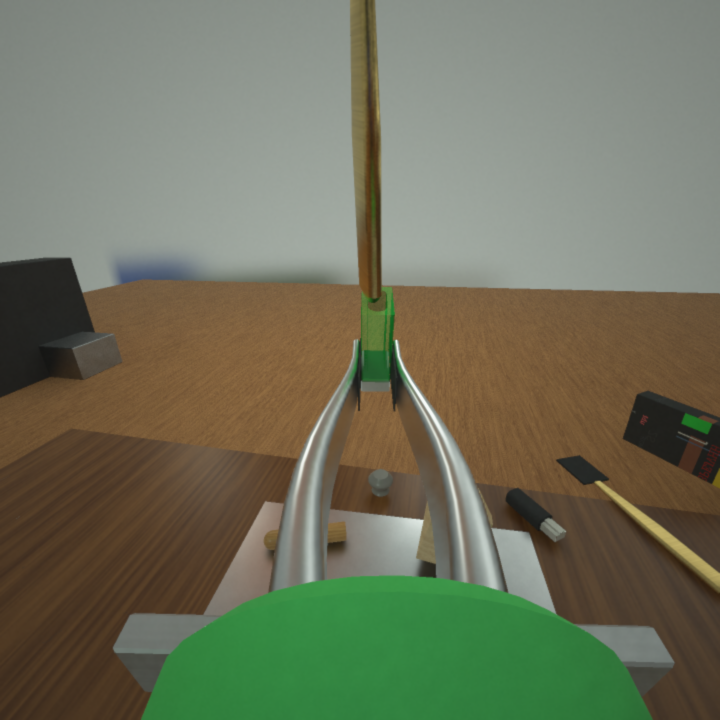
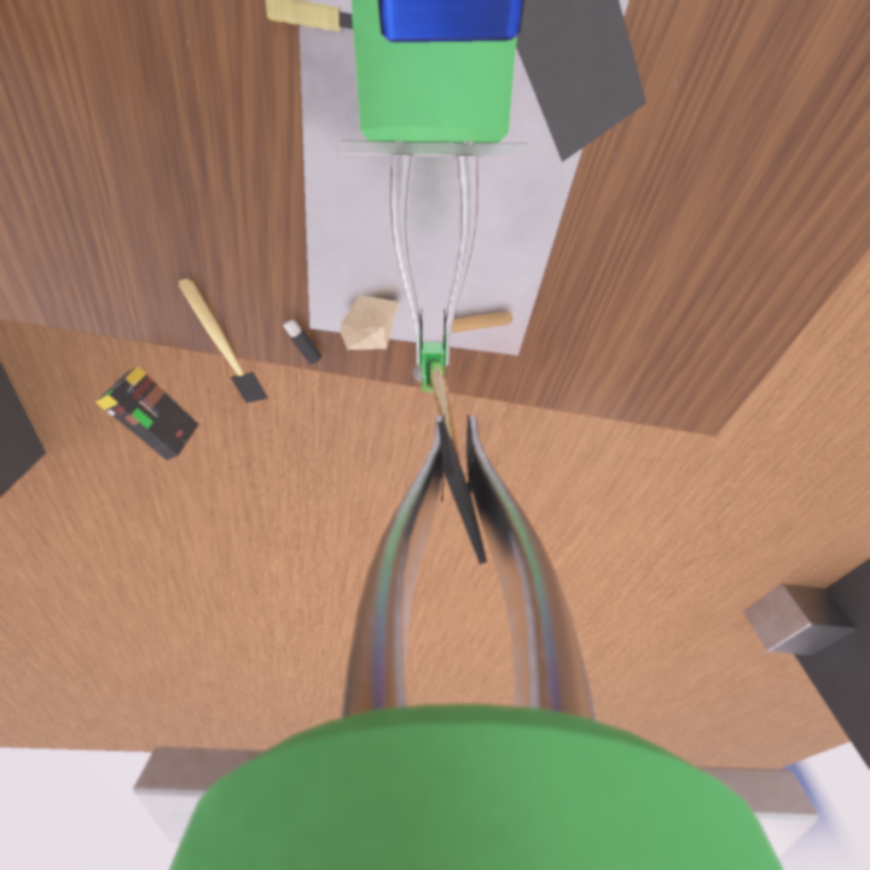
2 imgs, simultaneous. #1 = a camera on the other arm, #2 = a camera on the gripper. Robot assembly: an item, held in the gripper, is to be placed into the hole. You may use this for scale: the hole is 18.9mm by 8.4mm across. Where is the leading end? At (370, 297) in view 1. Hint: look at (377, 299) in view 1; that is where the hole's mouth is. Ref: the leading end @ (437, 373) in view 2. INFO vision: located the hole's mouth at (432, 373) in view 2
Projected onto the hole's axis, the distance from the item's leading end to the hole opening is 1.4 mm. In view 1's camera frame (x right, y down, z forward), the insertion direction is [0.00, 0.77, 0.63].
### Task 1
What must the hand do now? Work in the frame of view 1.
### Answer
Tilt the item's rear end 2° to the right, pivoting on its leading end. Twist it 20° clockwise, as seen from its rear end. Shift the item 3.1 mm to the right. Then push it straight in.

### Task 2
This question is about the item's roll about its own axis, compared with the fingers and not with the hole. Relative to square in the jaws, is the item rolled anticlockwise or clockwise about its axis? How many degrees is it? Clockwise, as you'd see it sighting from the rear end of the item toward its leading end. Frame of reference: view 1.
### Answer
Anticlockwise, 20°
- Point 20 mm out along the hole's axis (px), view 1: (378, 255)
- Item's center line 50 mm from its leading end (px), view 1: (366, 166)
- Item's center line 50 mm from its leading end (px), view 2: (442, 398)
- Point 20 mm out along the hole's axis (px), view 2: (432, 381)
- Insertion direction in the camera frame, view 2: [0.00, -0.39, 0.92]
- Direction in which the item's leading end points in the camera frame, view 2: [-0.04, -0.39, 0.92]
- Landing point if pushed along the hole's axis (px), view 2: (437, 372)
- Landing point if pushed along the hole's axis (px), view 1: (370, 300)
